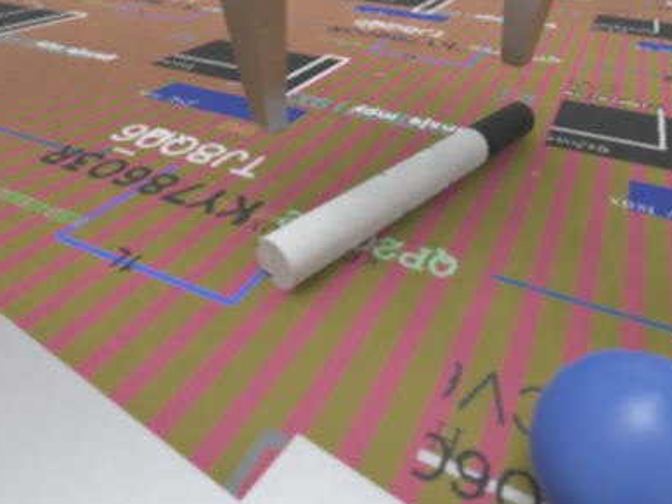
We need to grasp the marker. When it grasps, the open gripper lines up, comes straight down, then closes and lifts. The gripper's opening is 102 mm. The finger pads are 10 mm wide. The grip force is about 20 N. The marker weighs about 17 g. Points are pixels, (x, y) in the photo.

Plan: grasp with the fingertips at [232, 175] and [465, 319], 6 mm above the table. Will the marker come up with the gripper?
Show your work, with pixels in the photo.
Way in: clear.
The fingers overlap it by 10 mm from their tips.
Width at the pads: 15 mm
Once gripped, the pads press on it head-on.
Weight: about 17 g
Center of mass: [426, 173], 49 mm horizontally from the middle of where it's gripped
The pads can hold that.
Answer: Yes.
